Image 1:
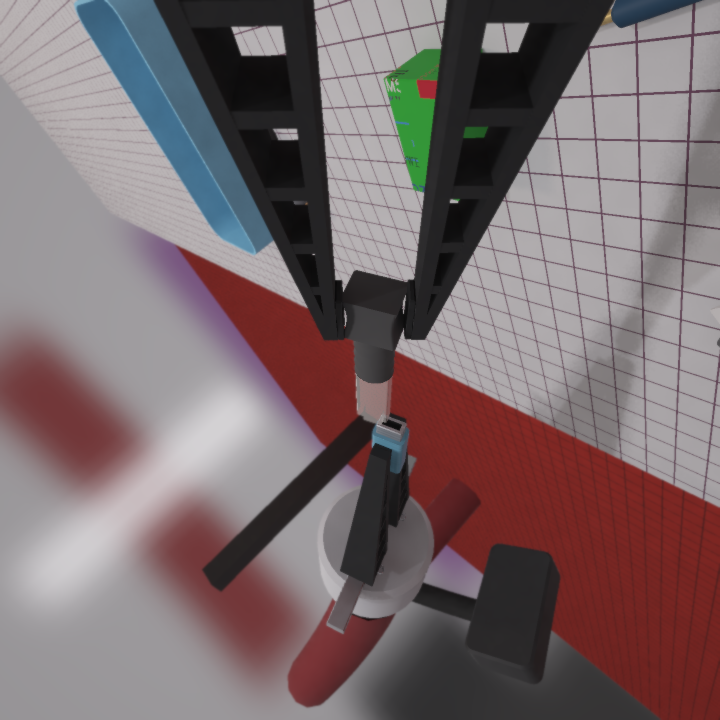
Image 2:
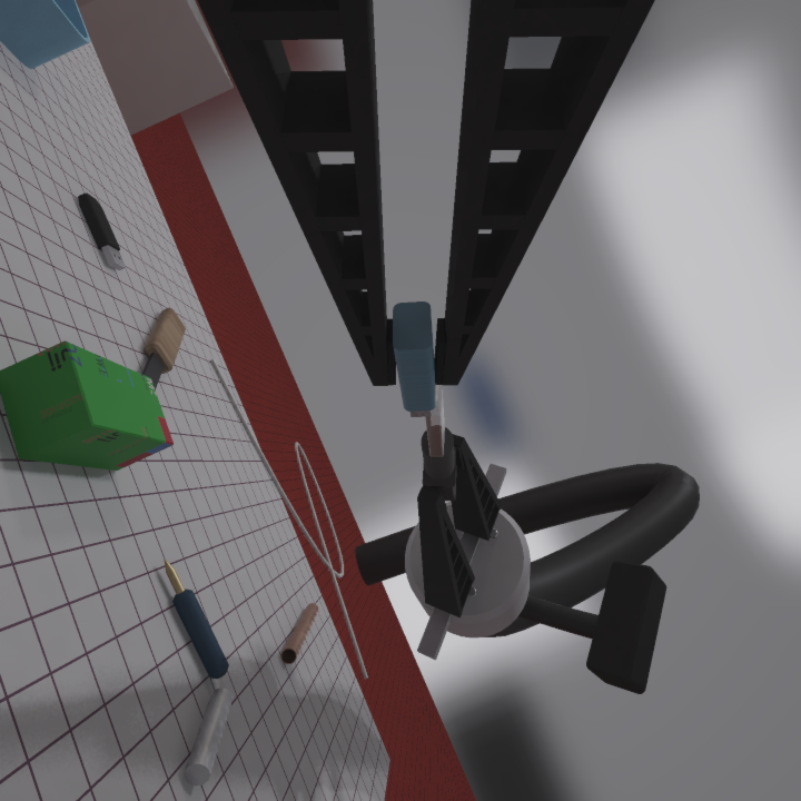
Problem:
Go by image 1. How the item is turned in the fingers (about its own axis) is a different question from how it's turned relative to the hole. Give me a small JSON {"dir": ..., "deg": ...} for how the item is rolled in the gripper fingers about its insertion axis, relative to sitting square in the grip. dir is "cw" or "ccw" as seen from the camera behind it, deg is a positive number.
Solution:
{"dir": "cw", "deg": 19}
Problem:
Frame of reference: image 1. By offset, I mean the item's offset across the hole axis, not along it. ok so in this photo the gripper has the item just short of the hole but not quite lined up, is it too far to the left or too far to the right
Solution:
too far to the left
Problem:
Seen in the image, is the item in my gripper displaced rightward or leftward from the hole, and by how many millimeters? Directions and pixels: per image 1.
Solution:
Leftward, 7 mm
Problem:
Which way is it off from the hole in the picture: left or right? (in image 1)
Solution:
Left
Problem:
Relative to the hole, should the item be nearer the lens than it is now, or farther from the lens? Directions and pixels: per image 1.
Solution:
Farther
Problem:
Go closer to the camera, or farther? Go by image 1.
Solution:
Farther.
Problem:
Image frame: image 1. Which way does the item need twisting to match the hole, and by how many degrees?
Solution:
Clockwise, 5°
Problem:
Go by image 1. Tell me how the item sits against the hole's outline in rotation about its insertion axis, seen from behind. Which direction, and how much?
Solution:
Counterclockwise, 5 degrees
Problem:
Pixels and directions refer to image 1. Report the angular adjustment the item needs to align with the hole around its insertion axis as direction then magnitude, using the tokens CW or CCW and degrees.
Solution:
CW 5
